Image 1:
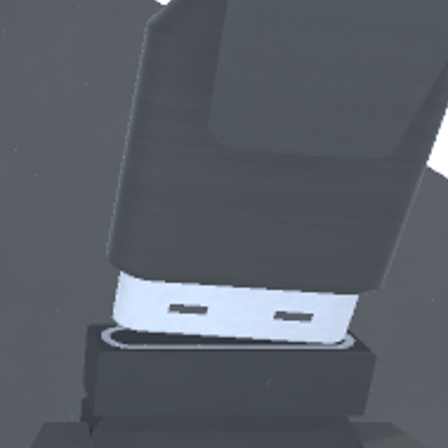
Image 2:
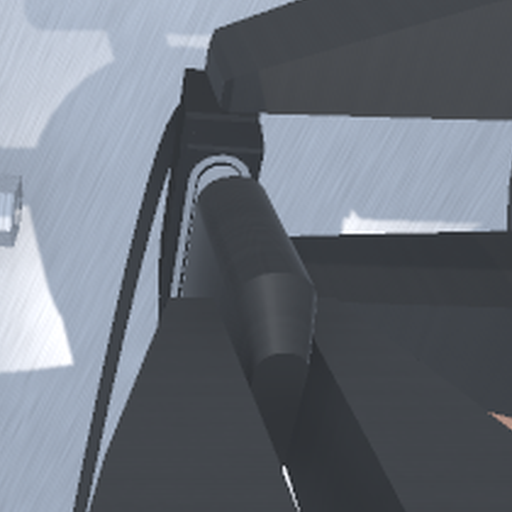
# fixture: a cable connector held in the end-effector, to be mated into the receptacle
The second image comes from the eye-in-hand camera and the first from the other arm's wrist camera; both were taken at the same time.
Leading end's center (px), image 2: (207, 254)
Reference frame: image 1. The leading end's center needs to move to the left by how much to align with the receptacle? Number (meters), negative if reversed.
0.000
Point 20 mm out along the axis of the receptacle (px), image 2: (211, 346)
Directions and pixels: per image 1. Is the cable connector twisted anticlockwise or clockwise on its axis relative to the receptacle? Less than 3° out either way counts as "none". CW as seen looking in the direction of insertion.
none
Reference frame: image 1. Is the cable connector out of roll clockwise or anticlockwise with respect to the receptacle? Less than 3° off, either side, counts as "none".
none
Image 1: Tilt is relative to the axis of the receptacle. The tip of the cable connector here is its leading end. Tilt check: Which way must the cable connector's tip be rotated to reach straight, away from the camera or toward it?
The tip must be rotated 7° toward the camera.
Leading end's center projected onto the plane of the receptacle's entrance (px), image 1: (226, 337)
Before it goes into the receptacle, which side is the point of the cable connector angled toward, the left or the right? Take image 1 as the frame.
It's angled toward the left.
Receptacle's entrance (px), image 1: (226, 337)
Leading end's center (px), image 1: (227, 326)
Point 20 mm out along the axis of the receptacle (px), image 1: (255, 139)
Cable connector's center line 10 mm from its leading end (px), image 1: (252, 236)
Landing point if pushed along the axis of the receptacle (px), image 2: (207, 249)
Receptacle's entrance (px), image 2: (207, 249)
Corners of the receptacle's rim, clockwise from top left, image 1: (108, 328), (332, 328), (351, 346), (115, 346)
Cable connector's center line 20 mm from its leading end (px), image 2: (239, 343)
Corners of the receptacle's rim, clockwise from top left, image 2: (199, 161), (246, 165), (214, 326), (172, 322)
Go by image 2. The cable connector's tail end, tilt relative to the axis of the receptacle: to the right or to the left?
Right
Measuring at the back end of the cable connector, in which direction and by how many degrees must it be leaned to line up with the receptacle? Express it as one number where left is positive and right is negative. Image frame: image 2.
+9°
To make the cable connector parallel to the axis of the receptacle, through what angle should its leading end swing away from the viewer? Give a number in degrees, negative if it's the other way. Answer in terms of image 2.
-3
